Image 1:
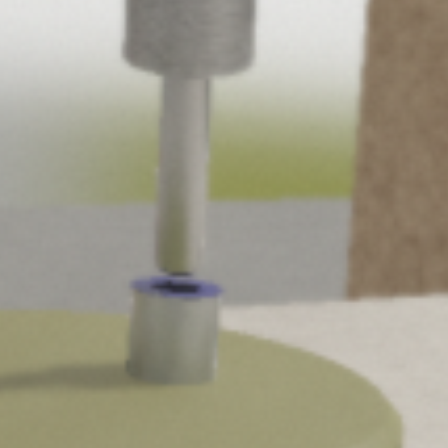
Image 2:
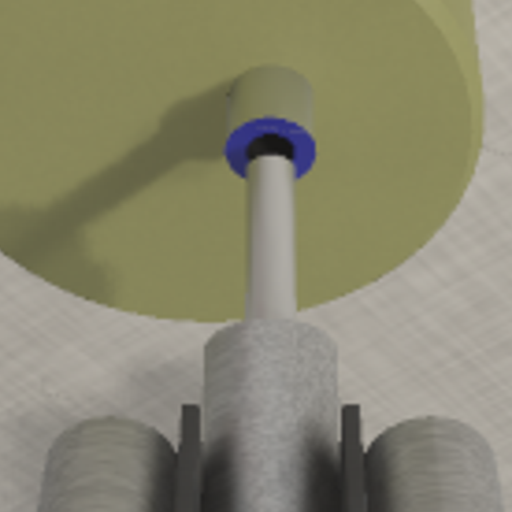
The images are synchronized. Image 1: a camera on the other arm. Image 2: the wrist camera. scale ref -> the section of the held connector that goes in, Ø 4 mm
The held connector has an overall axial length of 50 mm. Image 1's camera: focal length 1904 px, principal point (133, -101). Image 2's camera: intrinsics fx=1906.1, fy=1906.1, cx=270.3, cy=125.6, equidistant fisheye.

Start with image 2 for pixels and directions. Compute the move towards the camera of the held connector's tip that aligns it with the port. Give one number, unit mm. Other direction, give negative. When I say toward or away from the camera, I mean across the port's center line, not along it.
-0.1

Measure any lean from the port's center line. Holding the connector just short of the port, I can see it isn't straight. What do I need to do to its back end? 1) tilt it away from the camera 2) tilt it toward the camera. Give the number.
2

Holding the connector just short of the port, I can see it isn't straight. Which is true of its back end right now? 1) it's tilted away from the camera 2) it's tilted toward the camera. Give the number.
1
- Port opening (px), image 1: (176, 287)
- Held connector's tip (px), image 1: (178, 269)
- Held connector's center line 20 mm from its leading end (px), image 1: (189, 33)
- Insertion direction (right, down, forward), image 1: [-0.07, 1.00, 0.01]
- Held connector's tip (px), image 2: (270, 163)
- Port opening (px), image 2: (270, 151)
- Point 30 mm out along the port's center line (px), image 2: (267, 428)
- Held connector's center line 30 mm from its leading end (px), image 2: (270, 490)
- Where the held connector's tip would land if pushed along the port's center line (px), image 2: (270, 151)
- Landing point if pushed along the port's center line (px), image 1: (177, 287)
